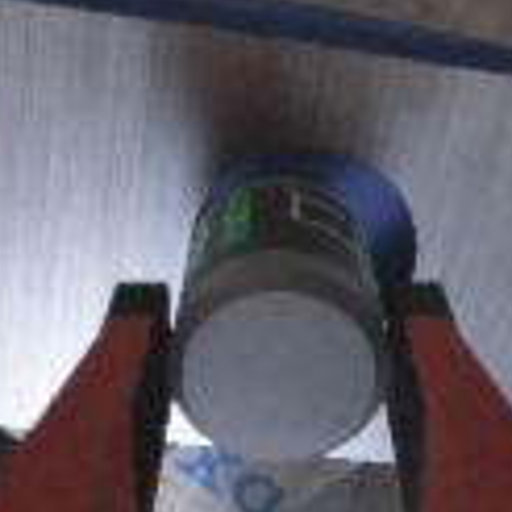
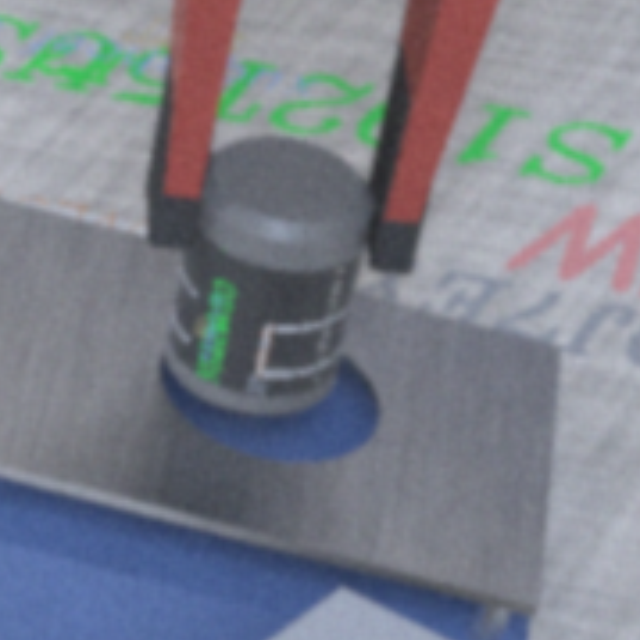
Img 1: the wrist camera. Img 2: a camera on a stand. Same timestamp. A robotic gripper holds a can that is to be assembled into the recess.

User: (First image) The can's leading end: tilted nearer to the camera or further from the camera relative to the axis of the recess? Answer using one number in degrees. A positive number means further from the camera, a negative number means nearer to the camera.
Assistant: +1
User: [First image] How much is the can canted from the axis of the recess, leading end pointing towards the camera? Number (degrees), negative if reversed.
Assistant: -1
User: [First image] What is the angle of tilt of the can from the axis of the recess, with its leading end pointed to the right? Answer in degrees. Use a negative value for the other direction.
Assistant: +4
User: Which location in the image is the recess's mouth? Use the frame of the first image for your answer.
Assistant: (303, 257)
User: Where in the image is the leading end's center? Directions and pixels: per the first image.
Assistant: (278, 257)
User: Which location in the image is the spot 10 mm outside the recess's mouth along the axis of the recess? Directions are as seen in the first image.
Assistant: (310, 285)
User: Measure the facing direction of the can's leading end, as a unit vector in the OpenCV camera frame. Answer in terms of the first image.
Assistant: [0.00, -0.42, 0.91]
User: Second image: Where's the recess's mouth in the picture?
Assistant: (270, 388)
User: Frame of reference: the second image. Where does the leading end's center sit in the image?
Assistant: (248, 370)
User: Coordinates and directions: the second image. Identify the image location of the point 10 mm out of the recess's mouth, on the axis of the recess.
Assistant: (286, 336)
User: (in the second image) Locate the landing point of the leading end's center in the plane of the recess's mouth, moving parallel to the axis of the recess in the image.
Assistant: (245, 381)
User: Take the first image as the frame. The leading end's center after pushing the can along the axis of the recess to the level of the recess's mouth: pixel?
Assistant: (277, 252)
